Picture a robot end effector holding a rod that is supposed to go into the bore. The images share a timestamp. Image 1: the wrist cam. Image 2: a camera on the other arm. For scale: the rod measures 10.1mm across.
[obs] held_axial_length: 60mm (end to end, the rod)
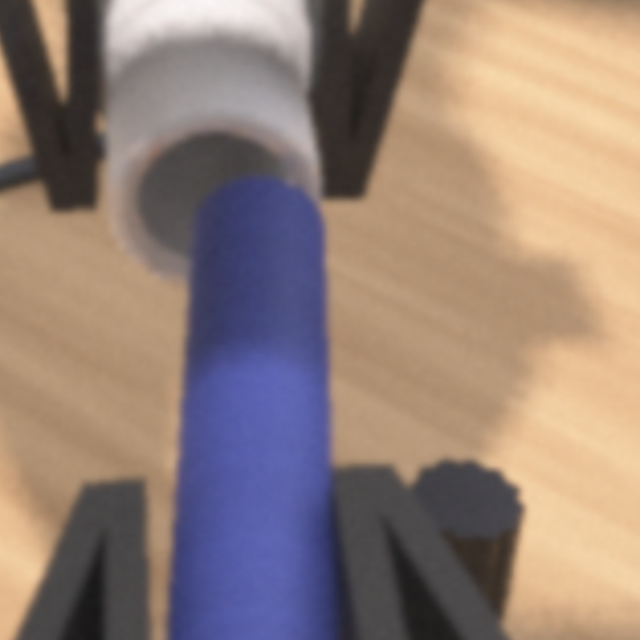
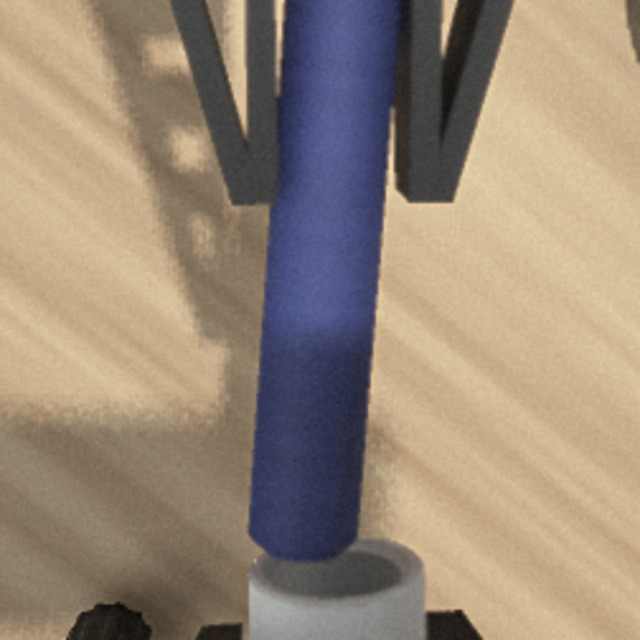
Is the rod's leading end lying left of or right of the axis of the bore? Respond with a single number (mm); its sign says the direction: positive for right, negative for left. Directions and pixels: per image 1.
3
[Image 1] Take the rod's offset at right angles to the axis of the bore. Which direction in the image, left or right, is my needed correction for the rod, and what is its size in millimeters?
Left, 3 mm
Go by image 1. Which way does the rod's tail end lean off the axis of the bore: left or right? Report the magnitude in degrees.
left, 5°
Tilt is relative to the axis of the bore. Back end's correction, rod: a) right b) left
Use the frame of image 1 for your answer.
a
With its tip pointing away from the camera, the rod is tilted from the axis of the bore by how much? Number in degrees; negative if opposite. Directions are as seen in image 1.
0
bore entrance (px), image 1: (215, 205)
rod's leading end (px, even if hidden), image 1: (259, 221)
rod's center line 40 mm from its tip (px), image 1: (251, 636)
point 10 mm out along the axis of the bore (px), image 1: (222, 287)
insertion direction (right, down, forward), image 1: [-0.15, -0.41, 0.90]
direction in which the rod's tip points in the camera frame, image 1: [-0.07, -0.41, 0.91]
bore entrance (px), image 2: (337, 565)
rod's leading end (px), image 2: (302, 547)
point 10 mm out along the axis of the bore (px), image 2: (336, 462)
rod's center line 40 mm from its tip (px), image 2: (334, 114)
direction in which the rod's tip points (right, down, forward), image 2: [-0.09, 0.99, 0.15]
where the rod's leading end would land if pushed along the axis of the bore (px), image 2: (302, 566)
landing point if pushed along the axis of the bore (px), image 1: (257, 206)
